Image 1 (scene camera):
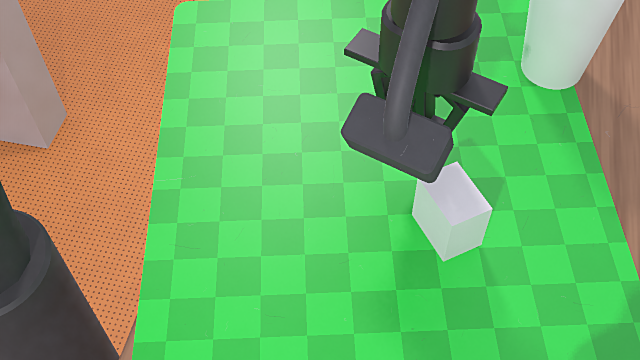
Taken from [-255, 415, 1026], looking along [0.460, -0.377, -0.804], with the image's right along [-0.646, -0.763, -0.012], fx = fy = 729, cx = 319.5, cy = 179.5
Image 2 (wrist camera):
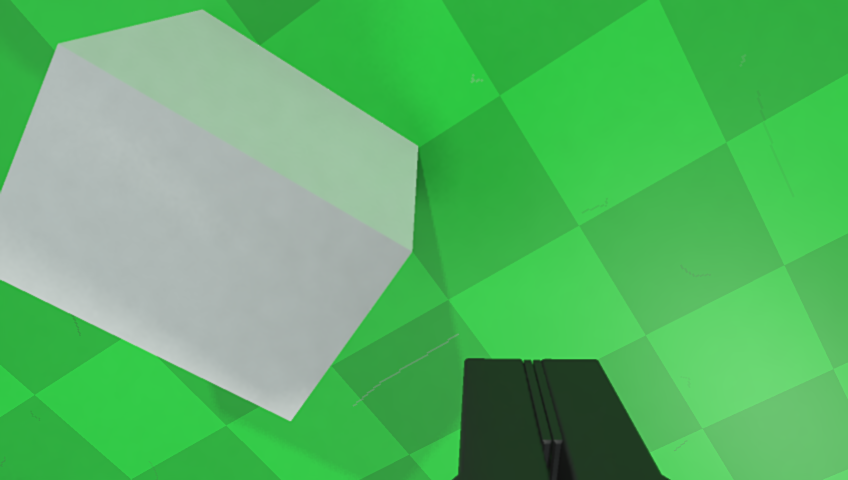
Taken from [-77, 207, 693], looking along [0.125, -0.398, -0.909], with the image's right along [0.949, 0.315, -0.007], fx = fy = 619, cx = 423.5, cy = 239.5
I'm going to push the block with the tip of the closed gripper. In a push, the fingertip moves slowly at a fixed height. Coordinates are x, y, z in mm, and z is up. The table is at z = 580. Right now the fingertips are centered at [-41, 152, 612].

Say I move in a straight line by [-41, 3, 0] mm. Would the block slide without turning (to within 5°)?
No

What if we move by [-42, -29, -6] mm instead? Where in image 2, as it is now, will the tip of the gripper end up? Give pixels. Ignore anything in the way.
[246, 426]
